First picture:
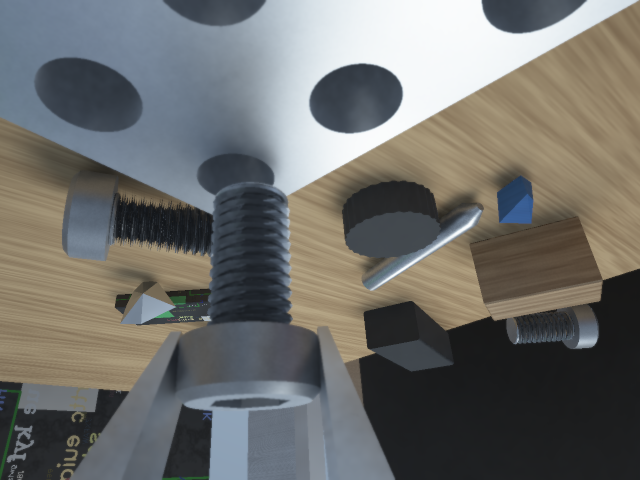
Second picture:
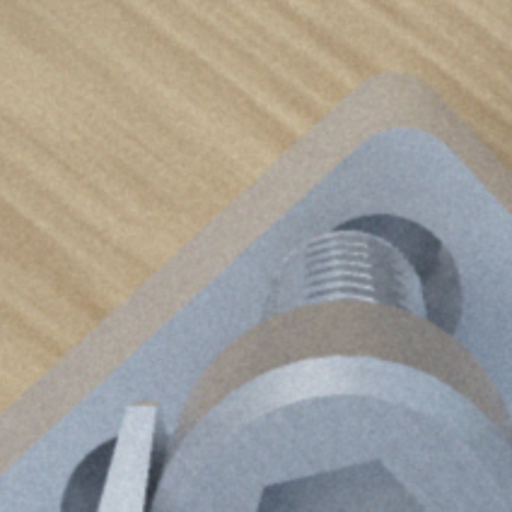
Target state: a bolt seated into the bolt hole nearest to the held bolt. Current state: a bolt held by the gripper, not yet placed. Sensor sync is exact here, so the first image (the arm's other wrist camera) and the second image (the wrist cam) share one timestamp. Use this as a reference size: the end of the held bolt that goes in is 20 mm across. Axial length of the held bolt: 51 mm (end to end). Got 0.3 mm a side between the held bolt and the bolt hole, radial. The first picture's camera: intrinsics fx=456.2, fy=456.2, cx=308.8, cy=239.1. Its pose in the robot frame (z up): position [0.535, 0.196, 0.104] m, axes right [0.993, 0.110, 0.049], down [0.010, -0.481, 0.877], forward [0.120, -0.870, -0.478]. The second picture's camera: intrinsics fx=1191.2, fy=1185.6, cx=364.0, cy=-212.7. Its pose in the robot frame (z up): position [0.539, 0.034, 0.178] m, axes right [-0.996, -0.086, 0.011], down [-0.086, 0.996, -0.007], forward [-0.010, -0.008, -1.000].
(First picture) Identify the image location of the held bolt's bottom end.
(251, 200)
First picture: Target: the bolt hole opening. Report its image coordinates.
(236, 178)
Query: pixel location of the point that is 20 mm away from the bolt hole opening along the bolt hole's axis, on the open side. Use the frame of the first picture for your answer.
(233, 244)
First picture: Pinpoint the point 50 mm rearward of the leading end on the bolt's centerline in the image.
(249, 400)
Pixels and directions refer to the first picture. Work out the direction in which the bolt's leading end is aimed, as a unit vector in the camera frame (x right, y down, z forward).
[-0.05, -0.89, 0.45]
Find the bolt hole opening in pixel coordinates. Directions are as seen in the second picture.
(379, 297)
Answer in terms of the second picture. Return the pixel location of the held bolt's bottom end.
(346, 311)
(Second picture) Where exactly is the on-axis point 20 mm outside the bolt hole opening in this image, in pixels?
(384, 375)
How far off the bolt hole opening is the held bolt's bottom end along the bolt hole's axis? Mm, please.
6.6 mm
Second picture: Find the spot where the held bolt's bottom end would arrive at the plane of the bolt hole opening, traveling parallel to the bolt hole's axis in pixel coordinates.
(346, 288)
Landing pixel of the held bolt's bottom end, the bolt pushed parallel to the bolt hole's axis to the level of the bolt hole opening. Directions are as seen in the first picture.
(252, 180)
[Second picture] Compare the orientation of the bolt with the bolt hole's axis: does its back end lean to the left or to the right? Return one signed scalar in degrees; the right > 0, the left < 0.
0
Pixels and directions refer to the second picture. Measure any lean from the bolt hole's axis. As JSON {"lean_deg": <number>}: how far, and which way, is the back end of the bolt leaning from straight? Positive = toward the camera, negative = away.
{"lean_deg": 2}
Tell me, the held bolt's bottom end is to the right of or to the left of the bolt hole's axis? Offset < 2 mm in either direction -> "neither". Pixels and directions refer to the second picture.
left
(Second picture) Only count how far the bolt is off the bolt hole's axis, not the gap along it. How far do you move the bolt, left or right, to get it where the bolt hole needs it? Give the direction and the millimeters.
4.1 mm right
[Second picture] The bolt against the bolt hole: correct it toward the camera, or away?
away
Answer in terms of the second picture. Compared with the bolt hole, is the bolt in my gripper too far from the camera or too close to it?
It's too close to the camera.
